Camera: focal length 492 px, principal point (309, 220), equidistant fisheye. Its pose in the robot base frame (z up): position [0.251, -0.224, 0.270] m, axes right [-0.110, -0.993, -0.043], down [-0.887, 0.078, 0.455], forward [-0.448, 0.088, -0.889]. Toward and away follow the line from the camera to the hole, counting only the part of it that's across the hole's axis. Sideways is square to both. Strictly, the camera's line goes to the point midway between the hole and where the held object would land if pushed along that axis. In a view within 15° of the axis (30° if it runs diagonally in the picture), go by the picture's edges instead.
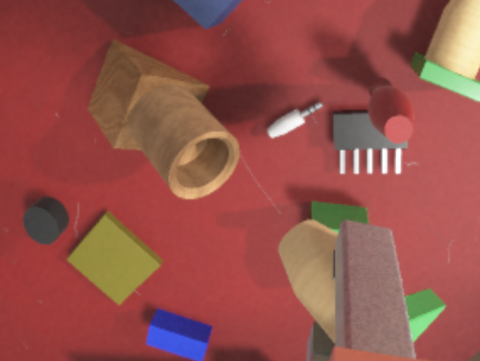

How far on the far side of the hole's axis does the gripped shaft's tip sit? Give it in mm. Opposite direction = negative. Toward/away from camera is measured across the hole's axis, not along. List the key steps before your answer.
Tip at (298, 238), hole at (205, 166)
Gap along the axis ≈ 75.5 mm
Pushed straight in, it lands at (197, 129)
Its miss has a component of 32.3 px nearer to the camera
Scale that way ≈ 1.42 px/mm
Offset = 32.3 / 1.42 = 22.7 mm
Answer: -22.7
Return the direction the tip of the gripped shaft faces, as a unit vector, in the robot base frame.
[0.44, 0.58, -0.69]
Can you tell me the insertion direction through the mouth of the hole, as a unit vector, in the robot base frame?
[0.42, 0.61, -0.67]
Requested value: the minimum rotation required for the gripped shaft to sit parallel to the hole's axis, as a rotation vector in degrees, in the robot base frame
[2, 0, 1]
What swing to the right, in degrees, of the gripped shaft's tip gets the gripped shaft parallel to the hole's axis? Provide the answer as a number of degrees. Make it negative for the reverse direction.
-2
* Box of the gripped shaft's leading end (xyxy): [278, 219, 318, 255]
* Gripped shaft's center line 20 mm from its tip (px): (331, 276)
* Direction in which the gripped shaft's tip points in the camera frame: [-0.59, -0.66, 0.46]
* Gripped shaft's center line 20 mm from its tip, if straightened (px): (333, 275)
